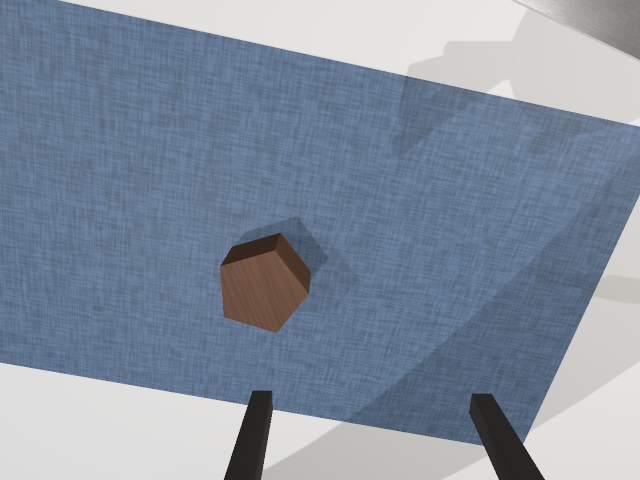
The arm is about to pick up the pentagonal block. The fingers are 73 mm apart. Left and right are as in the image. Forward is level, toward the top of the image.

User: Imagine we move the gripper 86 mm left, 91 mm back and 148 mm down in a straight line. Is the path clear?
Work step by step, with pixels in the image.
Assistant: Path of the gripper's tip: [371, 402] to [236, 363]
Height above the table: 182 mm to 34 mm
Nothing is in the way.
Answer: Yes
